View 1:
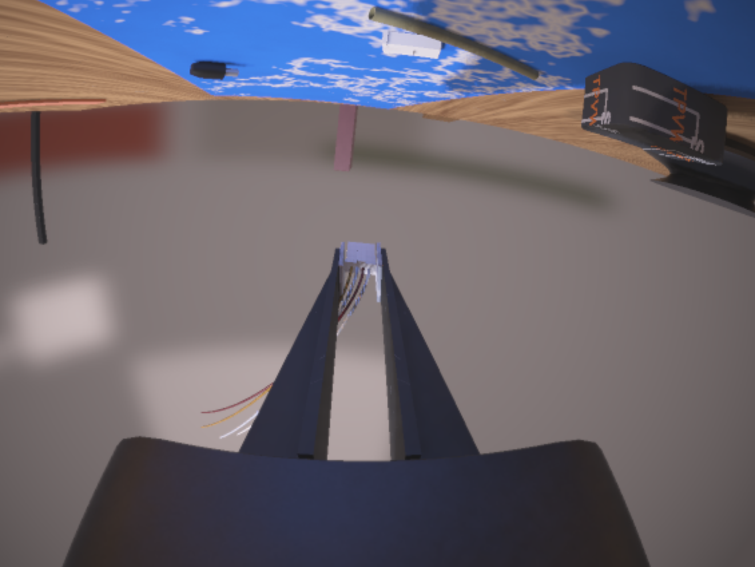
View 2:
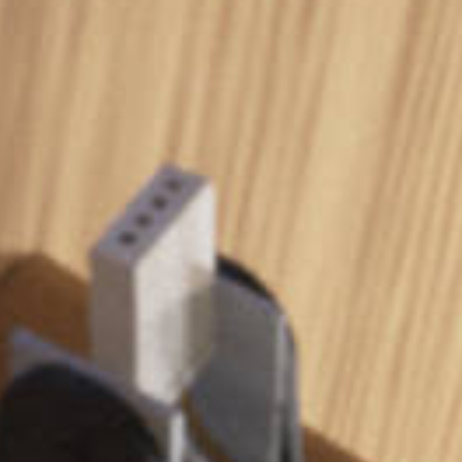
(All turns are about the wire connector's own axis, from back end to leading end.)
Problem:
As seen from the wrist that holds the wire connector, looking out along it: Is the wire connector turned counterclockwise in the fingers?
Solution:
No

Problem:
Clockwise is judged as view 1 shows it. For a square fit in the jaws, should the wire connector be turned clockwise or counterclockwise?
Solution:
Counterclockwise
